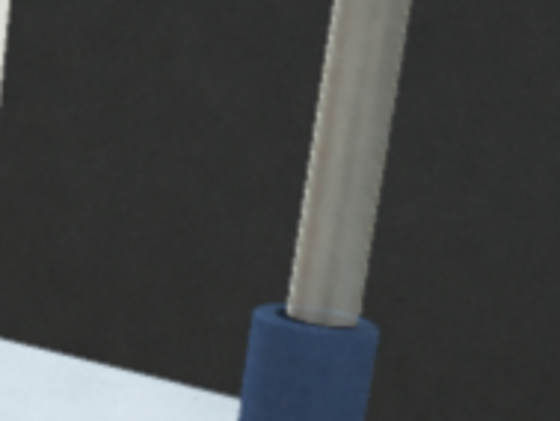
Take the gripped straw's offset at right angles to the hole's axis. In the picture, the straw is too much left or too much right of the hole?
Too much right
